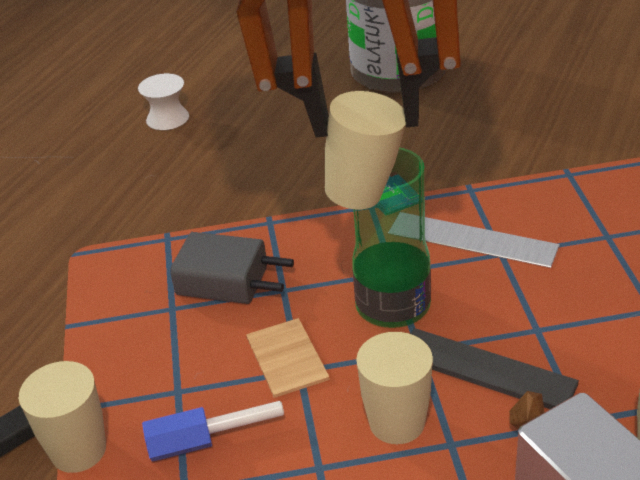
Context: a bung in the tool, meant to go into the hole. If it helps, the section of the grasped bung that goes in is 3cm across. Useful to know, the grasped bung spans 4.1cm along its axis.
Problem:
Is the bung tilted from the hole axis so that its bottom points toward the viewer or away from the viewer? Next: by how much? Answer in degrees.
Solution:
1° away
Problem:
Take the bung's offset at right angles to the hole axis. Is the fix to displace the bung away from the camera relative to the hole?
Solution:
Yes
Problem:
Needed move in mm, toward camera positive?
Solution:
-23.3 mm
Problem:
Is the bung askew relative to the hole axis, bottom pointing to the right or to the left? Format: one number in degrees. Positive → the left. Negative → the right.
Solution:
12
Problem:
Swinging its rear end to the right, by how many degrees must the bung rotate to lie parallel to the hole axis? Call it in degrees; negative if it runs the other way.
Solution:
-12
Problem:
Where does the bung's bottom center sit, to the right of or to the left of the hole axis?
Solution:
left
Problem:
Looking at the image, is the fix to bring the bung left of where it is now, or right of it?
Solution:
The fix is to bring it right.
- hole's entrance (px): (387, 167)
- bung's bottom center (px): (352, 191)
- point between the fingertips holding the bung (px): (367, 123)
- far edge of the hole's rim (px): (385, 148)
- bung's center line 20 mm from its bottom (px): (360, 153)
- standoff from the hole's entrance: 5.0 mm
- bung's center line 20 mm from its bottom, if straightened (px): (350, 153)
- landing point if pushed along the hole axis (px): (353, 200)
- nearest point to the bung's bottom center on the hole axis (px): (386, 158)
